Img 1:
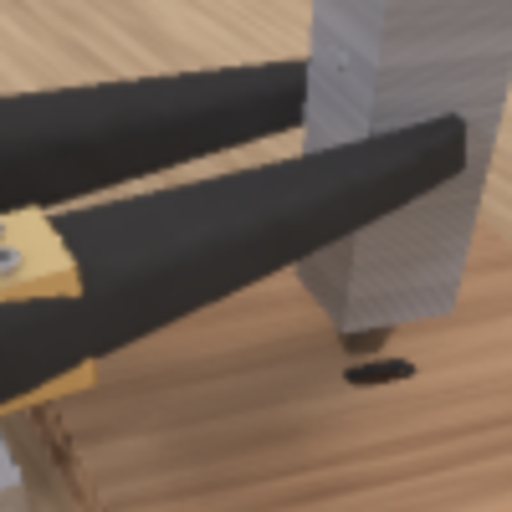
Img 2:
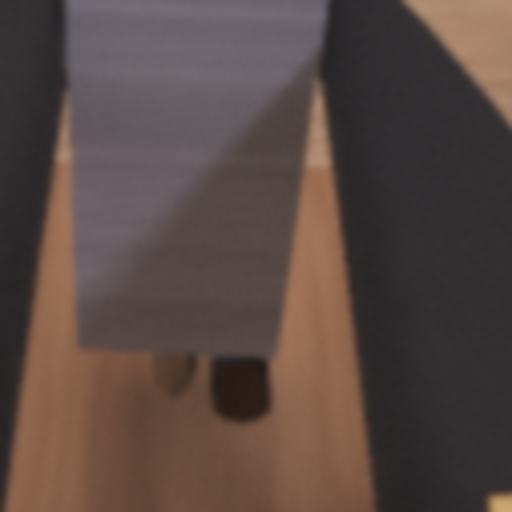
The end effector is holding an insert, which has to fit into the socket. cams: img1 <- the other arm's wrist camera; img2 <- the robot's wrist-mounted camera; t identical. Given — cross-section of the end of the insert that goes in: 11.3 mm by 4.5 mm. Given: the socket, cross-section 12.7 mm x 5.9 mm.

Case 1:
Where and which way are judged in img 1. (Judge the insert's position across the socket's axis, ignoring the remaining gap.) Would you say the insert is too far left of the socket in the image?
Yes

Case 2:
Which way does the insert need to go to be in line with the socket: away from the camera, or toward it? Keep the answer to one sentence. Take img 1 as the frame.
It needs to go toward the camera.

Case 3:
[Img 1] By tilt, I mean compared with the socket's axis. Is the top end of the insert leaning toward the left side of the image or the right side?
Right side

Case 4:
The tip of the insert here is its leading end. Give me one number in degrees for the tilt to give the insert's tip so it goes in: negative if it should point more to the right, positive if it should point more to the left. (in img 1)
-2°

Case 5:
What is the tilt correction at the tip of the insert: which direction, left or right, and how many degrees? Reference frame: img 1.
Right, 2°
